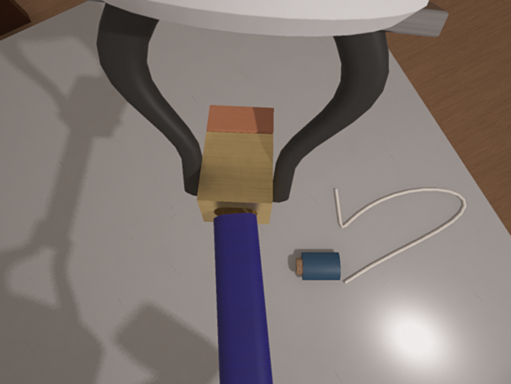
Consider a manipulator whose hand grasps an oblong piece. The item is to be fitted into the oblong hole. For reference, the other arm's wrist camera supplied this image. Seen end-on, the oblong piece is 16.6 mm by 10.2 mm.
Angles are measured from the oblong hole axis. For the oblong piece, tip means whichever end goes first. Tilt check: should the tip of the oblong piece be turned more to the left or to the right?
right
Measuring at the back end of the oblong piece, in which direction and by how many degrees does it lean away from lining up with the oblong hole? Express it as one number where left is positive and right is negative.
-8°
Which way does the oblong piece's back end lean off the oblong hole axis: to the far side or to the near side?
far side
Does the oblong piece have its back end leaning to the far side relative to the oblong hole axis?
yes
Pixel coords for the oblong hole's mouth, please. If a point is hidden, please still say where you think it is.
(235, 213)
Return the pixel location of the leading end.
(235, 218)
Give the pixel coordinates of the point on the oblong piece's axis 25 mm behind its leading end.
(239, 286)
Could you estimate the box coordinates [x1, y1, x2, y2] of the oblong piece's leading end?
[213, 213, 256, 223]
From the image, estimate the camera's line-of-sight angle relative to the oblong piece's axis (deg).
71
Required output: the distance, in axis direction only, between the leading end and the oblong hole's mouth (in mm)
2
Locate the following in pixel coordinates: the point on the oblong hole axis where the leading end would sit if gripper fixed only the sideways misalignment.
(235, 218)
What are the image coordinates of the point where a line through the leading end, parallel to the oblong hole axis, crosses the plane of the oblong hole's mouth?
(235, 213)
